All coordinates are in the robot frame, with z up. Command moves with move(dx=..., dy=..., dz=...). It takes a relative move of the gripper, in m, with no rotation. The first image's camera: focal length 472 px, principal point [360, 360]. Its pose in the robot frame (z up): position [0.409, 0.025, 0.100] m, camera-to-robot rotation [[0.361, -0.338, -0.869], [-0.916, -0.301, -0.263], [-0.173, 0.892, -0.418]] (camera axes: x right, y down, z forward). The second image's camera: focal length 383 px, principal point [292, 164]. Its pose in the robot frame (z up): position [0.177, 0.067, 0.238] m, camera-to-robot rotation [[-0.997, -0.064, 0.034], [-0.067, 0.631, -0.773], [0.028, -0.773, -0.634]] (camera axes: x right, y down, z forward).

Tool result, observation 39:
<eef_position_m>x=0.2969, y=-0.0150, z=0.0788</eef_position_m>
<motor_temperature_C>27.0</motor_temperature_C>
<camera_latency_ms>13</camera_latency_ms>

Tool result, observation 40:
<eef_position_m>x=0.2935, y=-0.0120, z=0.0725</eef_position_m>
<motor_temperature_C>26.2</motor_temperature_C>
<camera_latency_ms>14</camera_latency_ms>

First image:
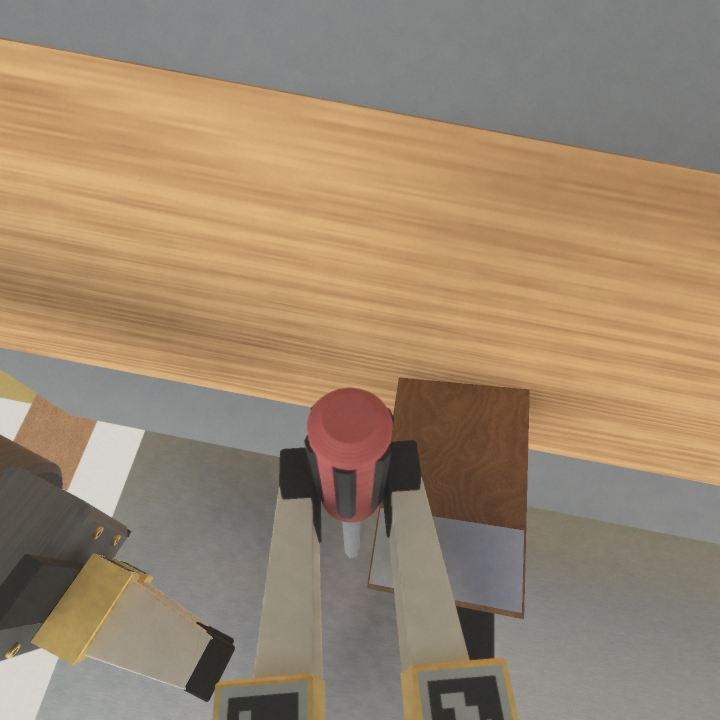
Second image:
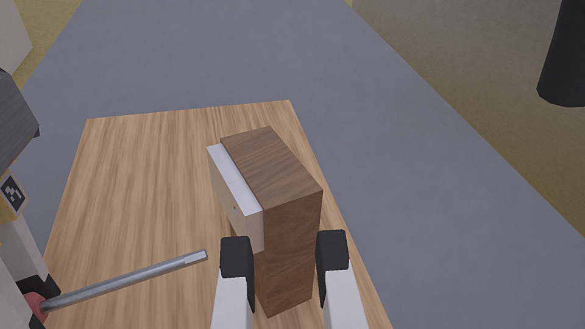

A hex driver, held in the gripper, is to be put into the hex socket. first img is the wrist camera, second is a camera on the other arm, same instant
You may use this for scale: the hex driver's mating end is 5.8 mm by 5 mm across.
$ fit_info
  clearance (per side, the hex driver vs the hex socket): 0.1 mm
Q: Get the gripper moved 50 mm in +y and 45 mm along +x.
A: move(dx=0.0450, dy=0.0500, dz=0.0000)
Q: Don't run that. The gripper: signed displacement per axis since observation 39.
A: x=-0.0034, y=0.0030, z=-0.0063
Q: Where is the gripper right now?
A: x=0.2935, y=-0.0120, z=0.0725
